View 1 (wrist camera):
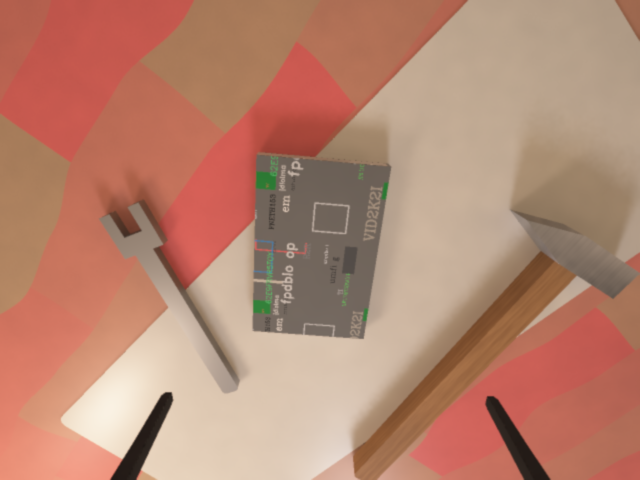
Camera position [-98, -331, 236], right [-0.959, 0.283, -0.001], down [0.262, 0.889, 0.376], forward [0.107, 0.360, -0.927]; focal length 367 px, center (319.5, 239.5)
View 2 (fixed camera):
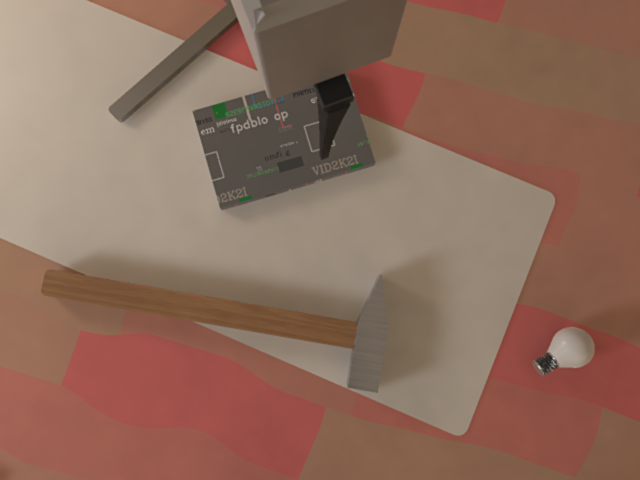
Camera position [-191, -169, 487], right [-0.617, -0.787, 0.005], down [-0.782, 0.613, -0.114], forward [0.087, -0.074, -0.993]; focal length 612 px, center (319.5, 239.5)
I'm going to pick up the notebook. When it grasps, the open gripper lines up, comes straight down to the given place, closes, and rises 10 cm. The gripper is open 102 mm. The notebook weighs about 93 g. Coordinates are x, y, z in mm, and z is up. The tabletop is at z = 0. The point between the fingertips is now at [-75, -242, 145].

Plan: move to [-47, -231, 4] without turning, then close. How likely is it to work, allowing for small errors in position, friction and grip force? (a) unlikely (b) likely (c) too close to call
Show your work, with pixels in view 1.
Open fingertips: [218, 260] and [363, 262]
Their height above the table: 4 mm
Way in: a finger hits the notebook at [365, 269].
Answer: a

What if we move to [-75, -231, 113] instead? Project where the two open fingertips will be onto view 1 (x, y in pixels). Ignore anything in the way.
[212, 356] and [457, 359]
